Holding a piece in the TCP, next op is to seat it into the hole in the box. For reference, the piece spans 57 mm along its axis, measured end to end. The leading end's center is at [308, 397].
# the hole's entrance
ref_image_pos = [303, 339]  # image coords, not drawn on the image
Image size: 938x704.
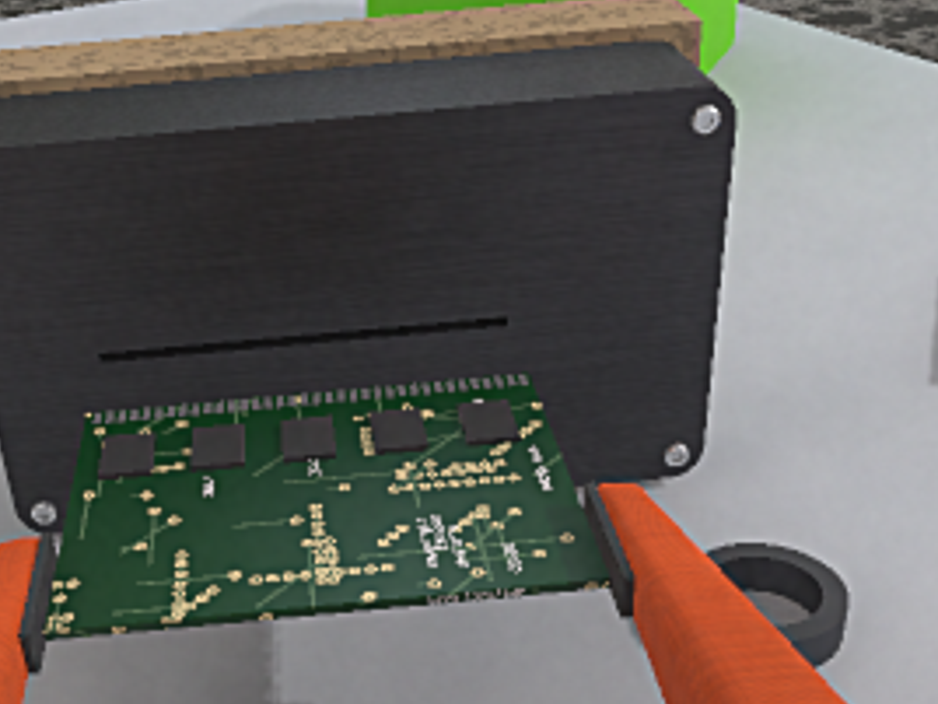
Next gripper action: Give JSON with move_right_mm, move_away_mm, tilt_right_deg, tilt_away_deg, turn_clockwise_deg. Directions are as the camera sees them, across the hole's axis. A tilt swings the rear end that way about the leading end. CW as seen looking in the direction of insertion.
{"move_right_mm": 0.1, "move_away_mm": -0.1, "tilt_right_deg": 0, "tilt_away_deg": 0, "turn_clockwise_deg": 0}
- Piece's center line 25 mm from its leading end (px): [315, 477]
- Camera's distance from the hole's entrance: 23.4 cm
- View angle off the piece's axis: 29 deg
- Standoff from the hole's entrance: 21 mm
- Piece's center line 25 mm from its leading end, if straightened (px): [315, 477]
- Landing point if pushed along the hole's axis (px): [303, 340]
